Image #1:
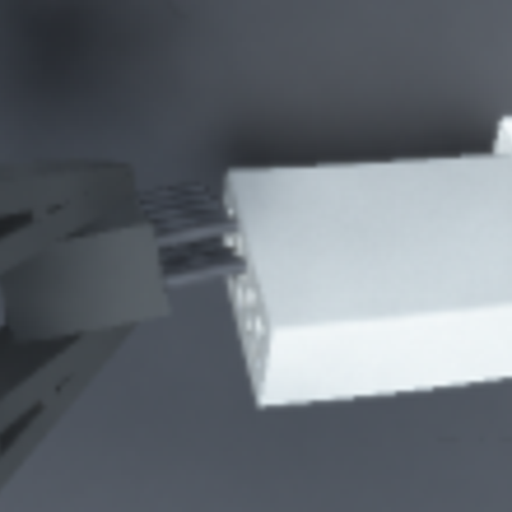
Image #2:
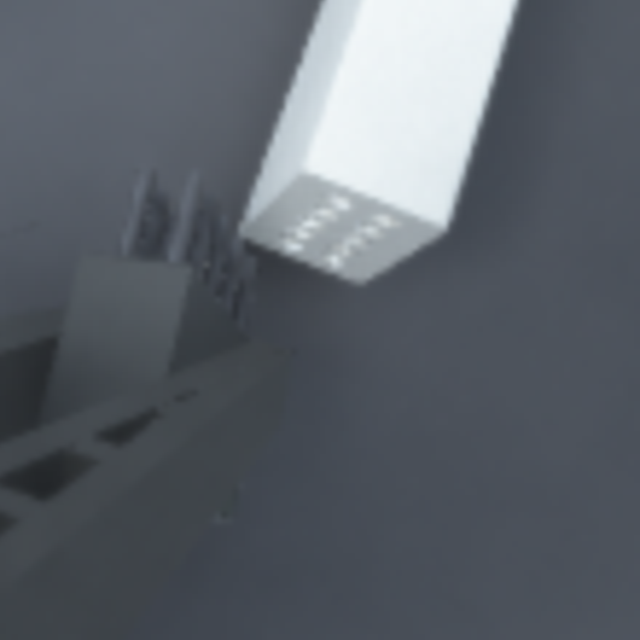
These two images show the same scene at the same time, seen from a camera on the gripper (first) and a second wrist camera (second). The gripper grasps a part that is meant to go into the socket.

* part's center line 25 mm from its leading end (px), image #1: [24, 263]
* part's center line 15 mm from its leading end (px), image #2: [169, 353]
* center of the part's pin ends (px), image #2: [201, 217]
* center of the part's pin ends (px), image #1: [221, 224]
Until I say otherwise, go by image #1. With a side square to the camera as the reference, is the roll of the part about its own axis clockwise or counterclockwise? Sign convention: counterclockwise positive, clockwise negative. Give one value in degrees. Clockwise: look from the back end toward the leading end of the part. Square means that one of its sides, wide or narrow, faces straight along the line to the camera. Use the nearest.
-16.1
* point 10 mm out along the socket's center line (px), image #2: [305, 318]
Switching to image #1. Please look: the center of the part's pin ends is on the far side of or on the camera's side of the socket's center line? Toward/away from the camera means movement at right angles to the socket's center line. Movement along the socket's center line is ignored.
camera's side
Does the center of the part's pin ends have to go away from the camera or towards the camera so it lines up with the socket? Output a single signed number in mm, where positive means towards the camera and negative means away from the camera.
-11.6
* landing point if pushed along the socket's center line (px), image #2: [216, 177]
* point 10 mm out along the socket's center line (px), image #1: [169, 289]
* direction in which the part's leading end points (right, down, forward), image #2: [0.16, -0.83, 0.53]
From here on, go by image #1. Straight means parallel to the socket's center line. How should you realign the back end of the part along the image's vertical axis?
Tilt it up
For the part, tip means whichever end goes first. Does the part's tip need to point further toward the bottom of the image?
Yes
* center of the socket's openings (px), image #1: [242, 285]
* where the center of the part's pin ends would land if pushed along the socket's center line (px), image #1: [256, 222]
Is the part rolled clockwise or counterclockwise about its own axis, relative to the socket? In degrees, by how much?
counterclockwise, 30.1°
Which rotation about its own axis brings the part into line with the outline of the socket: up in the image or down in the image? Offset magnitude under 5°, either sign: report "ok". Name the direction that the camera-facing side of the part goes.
down
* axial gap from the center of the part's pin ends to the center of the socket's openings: 4.5 mm
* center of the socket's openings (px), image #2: [334, 232]
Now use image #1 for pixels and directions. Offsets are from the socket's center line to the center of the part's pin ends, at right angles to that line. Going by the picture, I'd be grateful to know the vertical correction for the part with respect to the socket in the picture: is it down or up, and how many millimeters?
Down, 8.1 mm
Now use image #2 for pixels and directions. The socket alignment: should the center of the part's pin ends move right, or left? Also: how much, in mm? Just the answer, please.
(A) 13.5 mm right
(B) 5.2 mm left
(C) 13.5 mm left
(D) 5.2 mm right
A
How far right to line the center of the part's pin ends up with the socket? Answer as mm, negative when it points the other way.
13.5
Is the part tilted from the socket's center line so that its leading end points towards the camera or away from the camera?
away
